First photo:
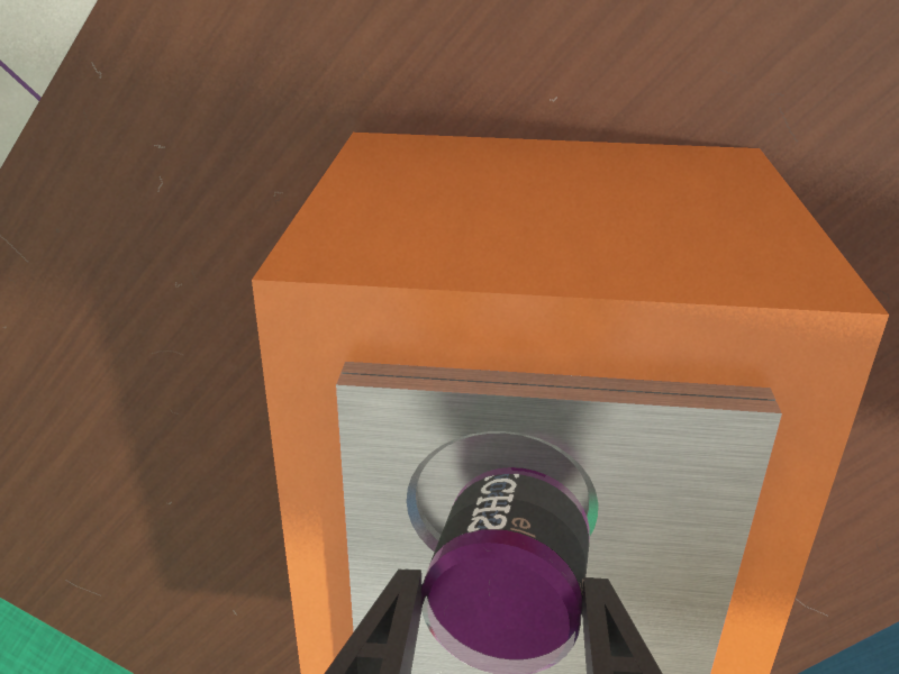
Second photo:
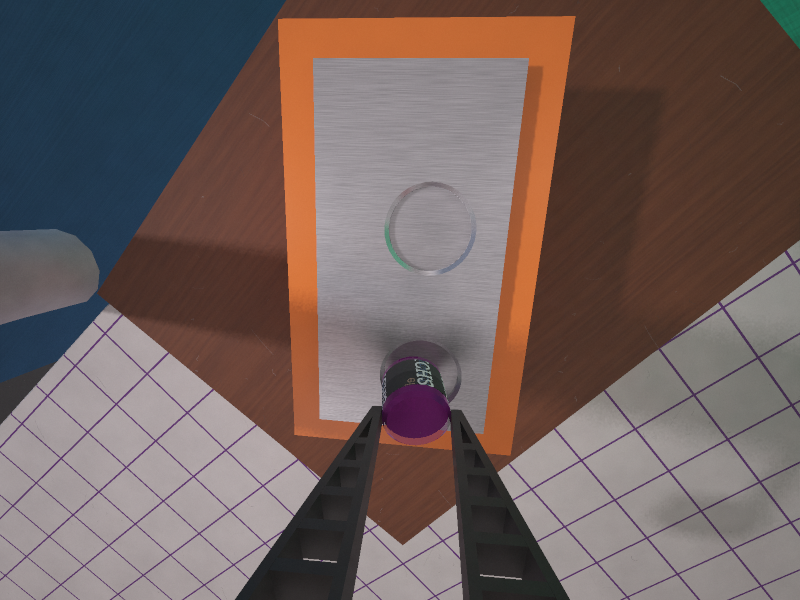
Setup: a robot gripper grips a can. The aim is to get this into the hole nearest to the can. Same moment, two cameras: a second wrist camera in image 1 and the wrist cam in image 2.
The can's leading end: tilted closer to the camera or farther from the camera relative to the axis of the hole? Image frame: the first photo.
farther

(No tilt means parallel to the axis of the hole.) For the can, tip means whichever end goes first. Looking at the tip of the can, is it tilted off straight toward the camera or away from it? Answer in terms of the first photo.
Away

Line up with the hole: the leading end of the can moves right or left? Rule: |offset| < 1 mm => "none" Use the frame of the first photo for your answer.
left

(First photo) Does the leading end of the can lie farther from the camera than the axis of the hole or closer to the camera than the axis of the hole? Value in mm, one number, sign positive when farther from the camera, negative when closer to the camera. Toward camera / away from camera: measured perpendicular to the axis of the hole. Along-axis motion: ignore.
0

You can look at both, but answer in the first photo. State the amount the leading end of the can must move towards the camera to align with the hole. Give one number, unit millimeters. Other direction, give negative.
0

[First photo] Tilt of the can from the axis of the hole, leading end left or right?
right

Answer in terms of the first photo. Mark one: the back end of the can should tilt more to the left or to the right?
right

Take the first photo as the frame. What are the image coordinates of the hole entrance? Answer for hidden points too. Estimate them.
(501, 508)

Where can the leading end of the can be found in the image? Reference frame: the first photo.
(520, 523)

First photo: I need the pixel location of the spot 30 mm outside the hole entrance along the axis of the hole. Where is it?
(495, 608)

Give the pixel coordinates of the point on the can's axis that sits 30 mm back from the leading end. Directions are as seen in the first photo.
(499, 609)

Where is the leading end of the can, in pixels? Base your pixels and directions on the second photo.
(411, 379)

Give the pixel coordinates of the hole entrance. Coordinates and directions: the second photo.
(420, 376)

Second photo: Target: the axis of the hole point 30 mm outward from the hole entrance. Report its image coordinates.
(419, 405)

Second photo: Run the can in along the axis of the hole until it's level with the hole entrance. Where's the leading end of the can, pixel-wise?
(412, 376)

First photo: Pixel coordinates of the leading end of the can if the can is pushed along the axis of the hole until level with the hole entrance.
(520, 510)
